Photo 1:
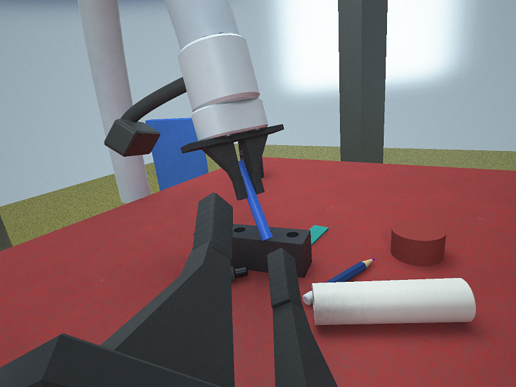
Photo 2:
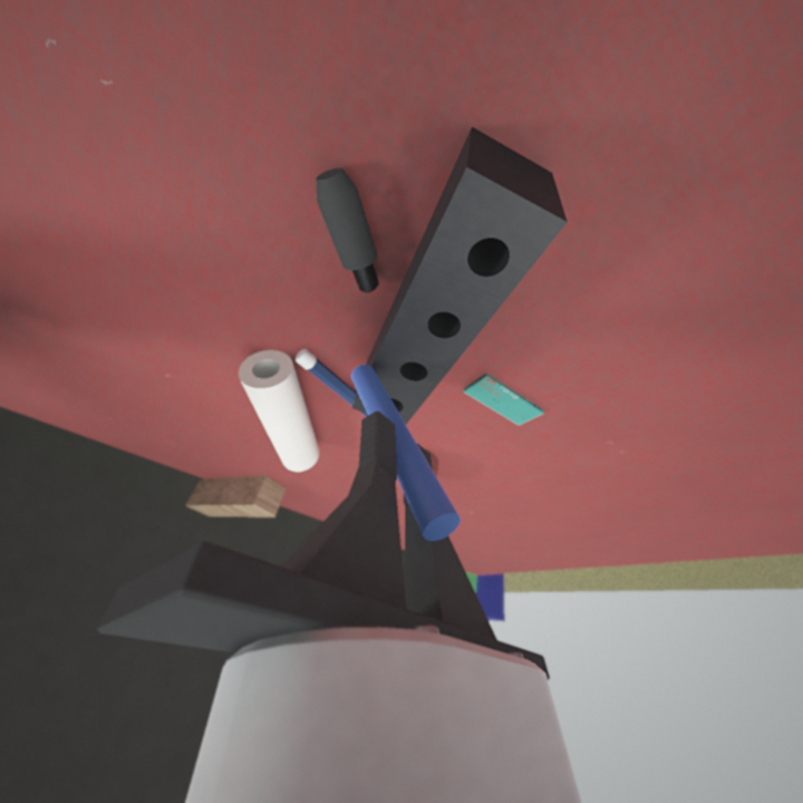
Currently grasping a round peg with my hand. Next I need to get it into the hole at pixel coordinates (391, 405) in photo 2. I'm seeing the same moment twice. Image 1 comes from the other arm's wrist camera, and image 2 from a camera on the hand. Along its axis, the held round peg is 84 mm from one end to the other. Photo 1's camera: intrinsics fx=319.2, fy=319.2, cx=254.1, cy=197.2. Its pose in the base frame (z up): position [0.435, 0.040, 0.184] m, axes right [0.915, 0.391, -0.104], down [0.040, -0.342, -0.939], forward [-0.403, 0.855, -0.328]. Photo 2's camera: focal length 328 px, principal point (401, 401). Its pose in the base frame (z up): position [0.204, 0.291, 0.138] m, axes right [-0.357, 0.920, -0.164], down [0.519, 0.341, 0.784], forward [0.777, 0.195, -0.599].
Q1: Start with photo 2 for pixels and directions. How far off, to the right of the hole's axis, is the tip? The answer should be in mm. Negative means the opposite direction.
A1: -17.3

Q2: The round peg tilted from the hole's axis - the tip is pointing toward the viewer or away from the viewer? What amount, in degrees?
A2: away, 25°

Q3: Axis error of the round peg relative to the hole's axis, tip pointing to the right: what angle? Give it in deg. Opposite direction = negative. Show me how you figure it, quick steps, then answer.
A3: Tip at (363, 375)
50 mm back along its center line: (399, 444)
If it were straight, that would be at (331, 474)
The difference has a component of 57.1 px to the right
At about 2.8 px/mm, that's 57.1 / 2.8 = 20.4 mm
Its tail end leans asin(20.4 / 50) = 24° that way, so its tip points to the left
So: -24

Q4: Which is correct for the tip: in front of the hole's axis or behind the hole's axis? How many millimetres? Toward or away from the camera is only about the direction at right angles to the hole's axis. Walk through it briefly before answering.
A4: Photo 2: tip at (363, 375), hole at (391, 405)
Photo 1: tip at (267, 239), hole at (292, 234)
Let g be the gap along the axis, d the offset away from photo 2's camera, and s the offset to the right in photo 2
s ≈ -17.3 mm
In photo 2 it looks -10.8 mm out along the axis: 0.81 g + 0.58 d + 0.04 s = -10.8
In photo 1 it looks -24.5 mm across the axis (right is positive): 0.99 d + 0.17 s = -24.5
Solving: g = 3.1 mm, d = -21.8 mm
So: in front, 21.8 mm

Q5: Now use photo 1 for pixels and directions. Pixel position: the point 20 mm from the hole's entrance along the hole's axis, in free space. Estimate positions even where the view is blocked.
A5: (291, 216)

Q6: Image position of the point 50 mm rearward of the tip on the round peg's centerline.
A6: (249, 192)

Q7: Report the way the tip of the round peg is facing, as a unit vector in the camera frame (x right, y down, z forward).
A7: [0.35, 0.91, -0.20]

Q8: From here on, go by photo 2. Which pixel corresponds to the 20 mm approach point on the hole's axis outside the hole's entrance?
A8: (384, 438)

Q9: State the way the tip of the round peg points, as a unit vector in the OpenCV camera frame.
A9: [-0.34, -0.54, 0.77]

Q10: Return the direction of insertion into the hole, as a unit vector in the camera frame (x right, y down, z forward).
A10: [0.16, -0.78, 0.60]

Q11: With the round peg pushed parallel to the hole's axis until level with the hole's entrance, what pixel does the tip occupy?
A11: (364, 370)

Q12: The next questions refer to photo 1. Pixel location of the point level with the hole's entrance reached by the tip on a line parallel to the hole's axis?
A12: (268, 242)
